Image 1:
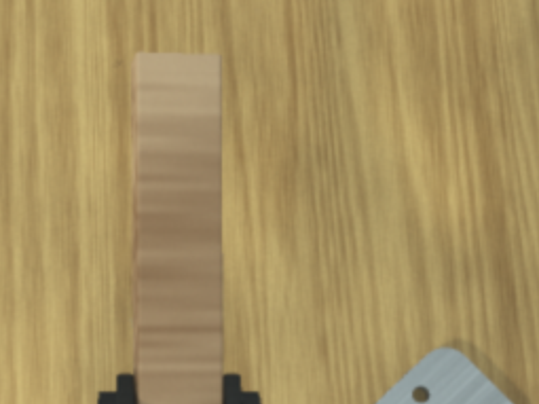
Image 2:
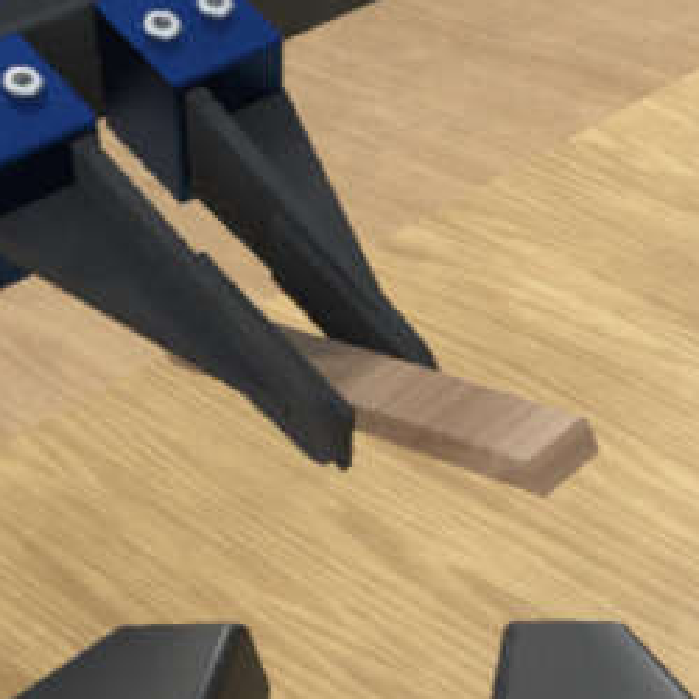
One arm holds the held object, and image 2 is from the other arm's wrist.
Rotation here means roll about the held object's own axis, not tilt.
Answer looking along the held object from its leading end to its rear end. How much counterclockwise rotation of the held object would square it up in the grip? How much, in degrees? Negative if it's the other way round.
-7
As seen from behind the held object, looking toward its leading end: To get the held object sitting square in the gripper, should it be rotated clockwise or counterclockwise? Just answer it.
Counterclockwise
